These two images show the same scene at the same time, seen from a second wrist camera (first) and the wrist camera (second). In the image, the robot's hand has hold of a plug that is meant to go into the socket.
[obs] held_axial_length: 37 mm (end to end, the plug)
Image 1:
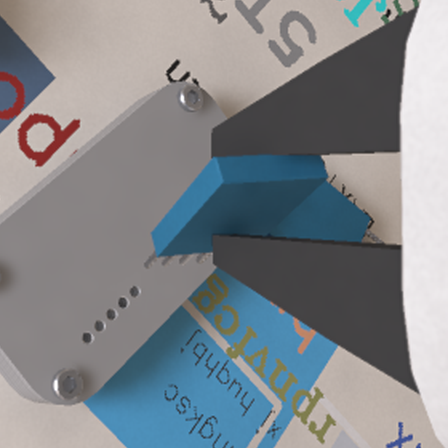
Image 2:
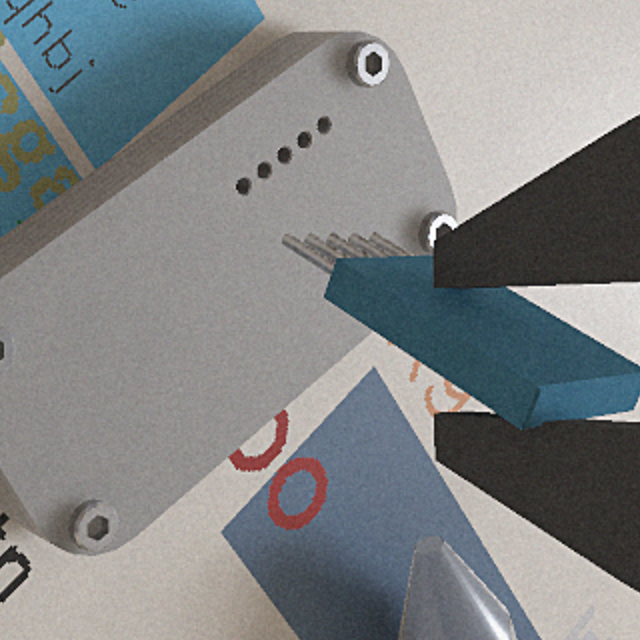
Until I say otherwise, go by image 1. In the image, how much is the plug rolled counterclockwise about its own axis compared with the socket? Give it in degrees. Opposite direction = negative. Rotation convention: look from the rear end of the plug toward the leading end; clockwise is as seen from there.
-35
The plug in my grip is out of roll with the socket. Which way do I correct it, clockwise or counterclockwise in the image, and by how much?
Counterclockwise, by 35°.
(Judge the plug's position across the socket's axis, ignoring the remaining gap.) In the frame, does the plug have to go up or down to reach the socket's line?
It has to go down in the frame.
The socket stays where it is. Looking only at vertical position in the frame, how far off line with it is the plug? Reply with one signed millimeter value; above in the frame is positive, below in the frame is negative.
+8.1 mm
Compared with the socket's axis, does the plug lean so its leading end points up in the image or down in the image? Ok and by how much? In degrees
down, 18°
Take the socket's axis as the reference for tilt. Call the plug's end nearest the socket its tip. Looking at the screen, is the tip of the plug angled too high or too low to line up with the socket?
Too low
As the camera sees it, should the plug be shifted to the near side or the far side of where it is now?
the near side
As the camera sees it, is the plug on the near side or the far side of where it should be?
the far side
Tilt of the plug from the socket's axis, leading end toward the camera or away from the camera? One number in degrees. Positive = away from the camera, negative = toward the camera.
7
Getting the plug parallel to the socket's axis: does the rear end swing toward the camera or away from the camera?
away
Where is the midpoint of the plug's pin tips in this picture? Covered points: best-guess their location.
(182, 261)
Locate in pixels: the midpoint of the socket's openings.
(112, 314)
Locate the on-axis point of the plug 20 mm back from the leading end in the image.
(226, 214)
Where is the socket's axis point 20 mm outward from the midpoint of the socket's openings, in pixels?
(165, 309)
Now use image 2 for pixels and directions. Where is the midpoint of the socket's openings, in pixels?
(284, 155)
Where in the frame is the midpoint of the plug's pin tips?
(331, 238)
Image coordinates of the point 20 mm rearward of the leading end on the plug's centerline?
(461, 320)
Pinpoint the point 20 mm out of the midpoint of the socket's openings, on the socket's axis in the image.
(392, 167)
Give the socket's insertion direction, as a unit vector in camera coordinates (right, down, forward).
[-0.58, -0.14, 0.80]
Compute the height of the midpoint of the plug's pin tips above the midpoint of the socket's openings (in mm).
17.7 mm
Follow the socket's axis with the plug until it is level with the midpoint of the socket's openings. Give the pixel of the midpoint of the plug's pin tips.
(238, 221)
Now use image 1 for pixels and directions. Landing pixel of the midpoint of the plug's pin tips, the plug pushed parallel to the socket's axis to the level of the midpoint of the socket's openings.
(134, 269)
